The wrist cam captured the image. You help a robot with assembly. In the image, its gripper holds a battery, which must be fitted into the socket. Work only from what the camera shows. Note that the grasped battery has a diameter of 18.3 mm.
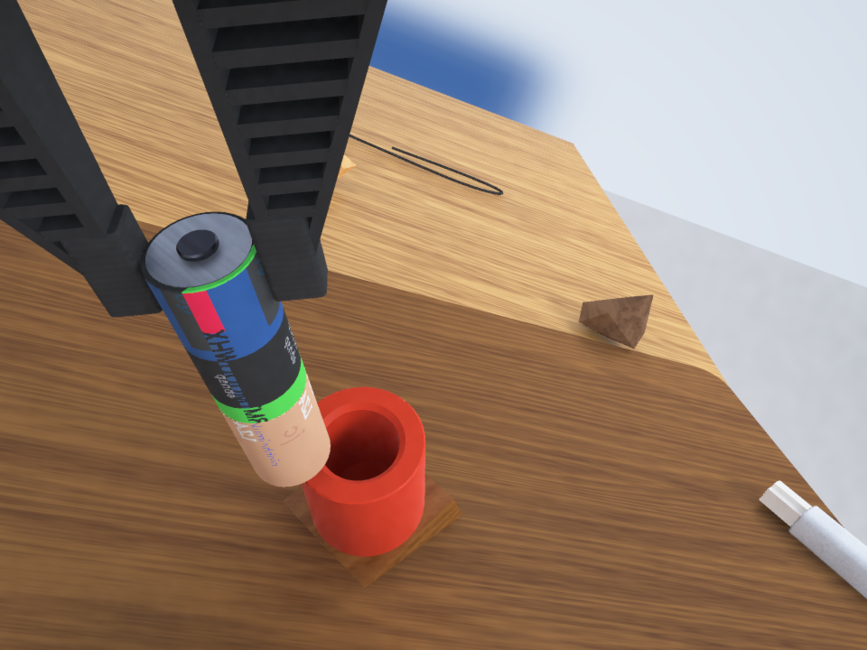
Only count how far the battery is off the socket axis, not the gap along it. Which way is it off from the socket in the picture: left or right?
Left
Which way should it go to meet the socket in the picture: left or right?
Right
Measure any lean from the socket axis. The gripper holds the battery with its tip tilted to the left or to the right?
The tip is tilted to the right.
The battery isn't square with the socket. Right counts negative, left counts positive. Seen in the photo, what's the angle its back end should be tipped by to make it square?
-4°
